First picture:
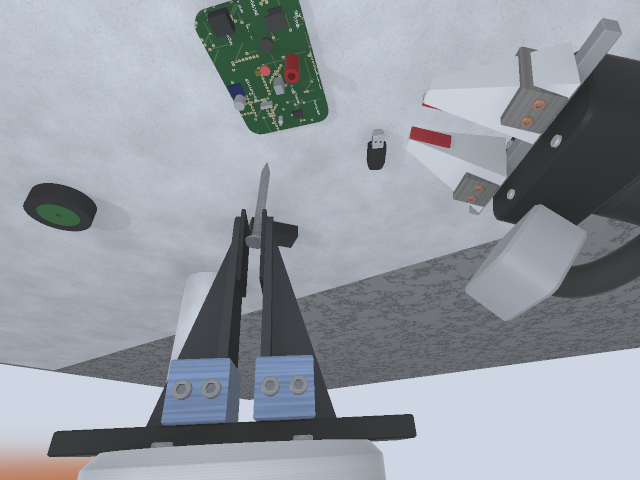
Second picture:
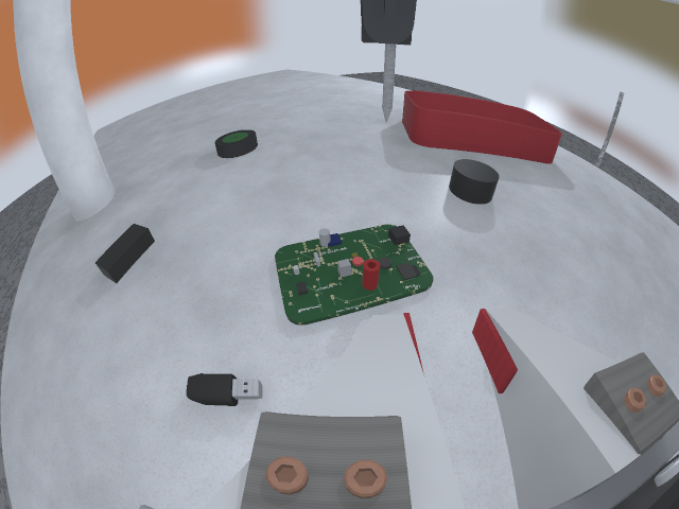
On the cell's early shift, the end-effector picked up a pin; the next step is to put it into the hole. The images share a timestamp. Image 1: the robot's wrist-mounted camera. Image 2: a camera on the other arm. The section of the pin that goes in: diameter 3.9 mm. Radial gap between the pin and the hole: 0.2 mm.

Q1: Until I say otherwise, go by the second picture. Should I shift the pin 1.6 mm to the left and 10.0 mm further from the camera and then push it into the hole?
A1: Not yet. That move goes the wrong way. Swing the pin's rear end 2 degrees nearer to the camera, pivoting on its leading end. Shift the pin 1.6 mm to the left and 10.0 mm nearer to the camera. Then slide it straight in.
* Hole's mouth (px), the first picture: [291, 76]
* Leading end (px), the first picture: [267, 162]
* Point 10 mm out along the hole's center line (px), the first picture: [291, 88]
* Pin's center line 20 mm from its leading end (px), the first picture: [262, 197]
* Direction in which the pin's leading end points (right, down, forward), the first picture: [0.02, -0.85, 0.53]
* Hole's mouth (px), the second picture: [371, 264]
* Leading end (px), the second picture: [386, 122]
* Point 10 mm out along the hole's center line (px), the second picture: [372, 250]
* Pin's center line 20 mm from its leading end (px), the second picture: [389, 71]
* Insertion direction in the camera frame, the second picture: [-0.01, 0.73, 0.68]
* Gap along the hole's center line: 68.9 mm
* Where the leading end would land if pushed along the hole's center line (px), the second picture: [376, 251]
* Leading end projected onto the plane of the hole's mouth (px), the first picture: [274, 71]

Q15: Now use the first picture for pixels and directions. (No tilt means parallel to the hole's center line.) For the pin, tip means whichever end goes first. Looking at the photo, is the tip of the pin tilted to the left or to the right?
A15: To the right.

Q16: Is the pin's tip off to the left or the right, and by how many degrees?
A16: The right, 2°
